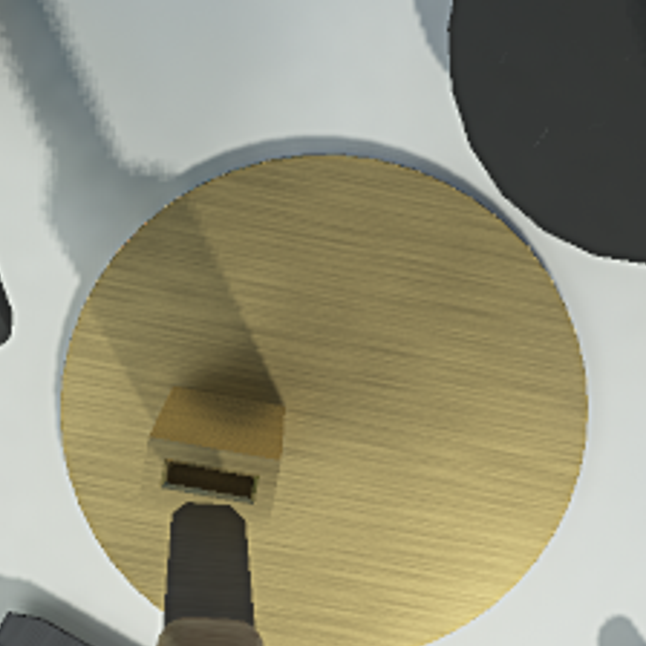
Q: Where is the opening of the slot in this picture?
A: (209, 481)
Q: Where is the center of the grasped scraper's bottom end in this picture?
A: (208, 505)
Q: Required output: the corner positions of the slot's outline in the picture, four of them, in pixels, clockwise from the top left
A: (168, 462), (254, 478), (250, 500), (164, 484)
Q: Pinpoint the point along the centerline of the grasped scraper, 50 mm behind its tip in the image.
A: (208, 618)
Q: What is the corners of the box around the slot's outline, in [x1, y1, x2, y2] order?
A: [164, 462, 254, 500]
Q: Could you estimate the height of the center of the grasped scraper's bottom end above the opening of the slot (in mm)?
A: 3 mm
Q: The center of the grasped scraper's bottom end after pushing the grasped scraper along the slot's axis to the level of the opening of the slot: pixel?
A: (209, 500)
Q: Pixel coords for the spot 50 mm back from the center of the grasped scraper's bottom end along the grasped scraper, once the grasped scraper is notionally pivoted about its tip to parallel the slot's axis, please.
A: (181, 613)
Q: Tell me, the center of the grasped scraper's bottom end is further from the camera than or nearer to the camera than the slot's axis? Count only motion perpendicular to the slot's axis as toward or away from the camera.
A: Further
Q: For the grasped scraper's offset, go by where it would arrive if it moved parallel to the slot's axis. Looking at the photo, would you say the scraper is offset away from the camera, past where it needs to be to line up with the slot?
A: Yes
